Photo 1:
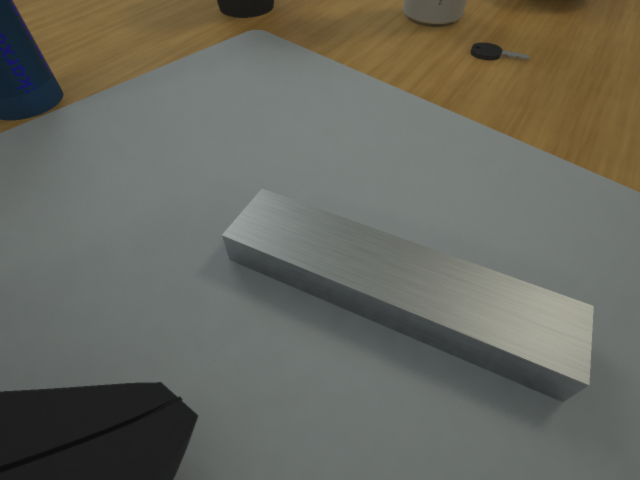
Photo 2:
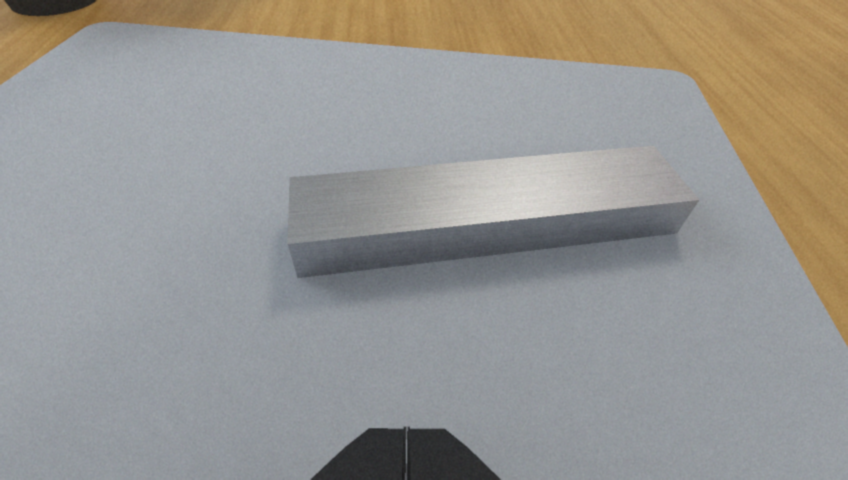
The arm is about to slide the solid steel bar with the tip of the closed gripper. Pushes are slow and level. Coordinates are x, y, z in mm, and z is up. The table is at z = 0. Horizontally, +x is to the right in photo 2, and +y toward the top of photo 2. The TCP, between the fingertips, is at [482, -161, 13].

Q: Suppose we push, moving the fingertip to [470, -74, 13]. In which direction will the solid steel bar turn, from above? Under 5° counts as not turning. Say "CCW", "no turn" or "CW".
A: CW

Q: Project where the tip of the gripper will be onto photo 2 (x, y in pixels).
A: [378, 195]

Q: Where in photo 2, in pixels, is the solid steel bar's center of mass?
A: [490, 206]
